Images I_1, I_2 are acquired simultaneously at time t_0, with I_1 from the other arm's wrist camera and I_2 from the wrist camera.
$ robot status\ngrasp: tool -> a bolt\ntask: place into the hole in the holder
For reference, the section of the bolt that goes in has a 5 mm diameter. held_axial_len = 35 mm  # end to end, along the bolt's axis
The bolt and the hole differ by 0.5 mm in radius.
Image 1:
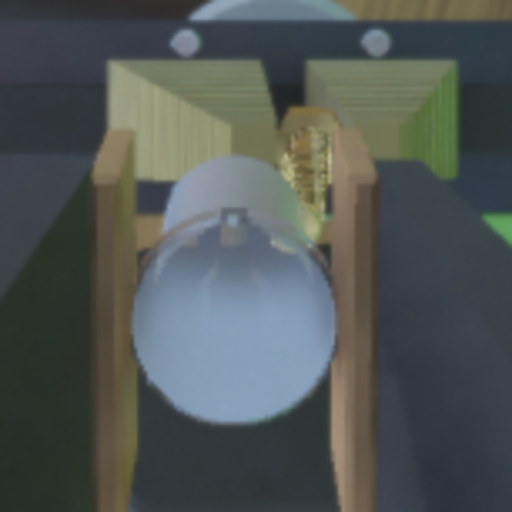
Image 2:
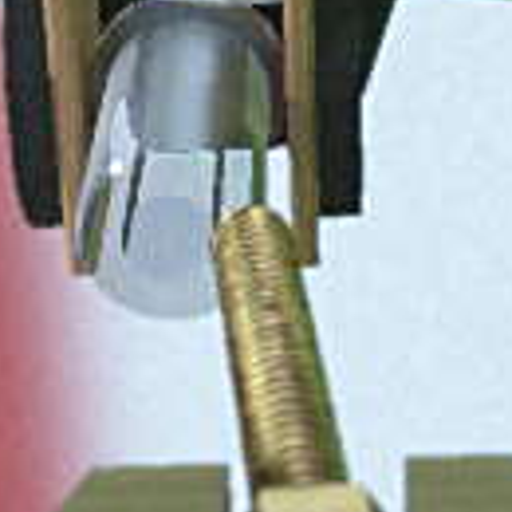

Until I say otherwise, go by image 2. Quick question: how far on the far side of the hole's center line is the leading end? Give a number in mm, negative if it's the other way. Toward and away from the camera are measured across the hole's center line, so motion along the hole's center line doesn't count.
-2

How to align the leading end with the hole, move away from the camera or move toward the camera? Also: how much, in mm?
away, 2 mm

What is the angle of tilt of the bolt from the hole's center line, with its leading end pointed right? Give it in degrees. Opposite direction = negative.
-6

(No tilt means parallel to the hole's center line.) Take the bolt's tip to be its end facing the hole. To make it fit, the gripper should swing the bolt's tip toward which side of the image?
Right

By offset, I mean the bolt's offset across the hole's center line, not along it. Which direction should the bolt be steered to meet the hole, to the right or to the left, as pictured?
It should be steered to the left.
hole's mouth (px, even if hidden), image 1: [234, 222]
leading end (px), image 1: [292, 227]
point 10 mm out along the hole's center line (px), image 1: [234, 193]
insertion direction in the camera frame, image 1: [0.00, 0.11, -0.99]
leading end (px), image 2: [252, 240]
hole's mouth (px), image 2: [170, 240]
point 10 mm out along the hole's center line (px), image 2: [161, 319]
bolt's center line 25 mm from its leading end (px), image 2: [297, 474]
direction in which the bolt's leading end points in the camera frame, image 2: [-0.16, -0.50, 0.85]
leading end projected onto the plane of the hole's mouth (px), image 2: [253, 218]
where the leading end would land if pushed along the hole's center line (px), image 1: [293, 236]
